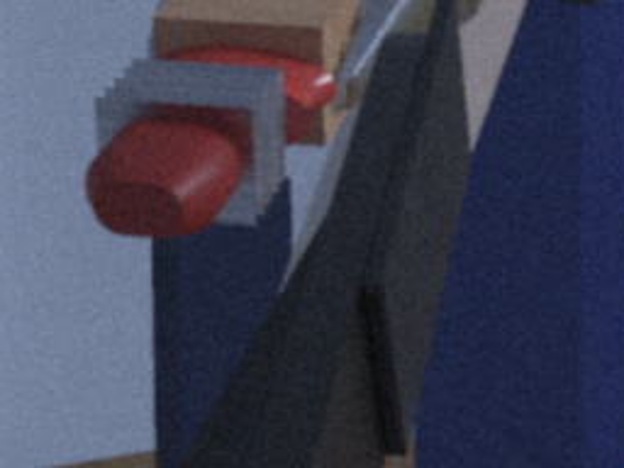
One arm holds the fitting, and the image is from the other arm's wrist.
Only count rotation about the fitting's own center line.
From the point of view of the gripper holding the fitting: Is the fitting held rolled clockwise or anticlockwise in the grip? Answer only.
clockwise
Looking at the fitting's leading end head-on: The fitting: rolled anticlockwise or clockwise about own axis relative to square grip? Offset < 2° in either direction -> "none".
anticlockwise
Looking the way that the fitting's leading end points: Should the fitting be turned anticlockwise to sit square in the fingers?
yes
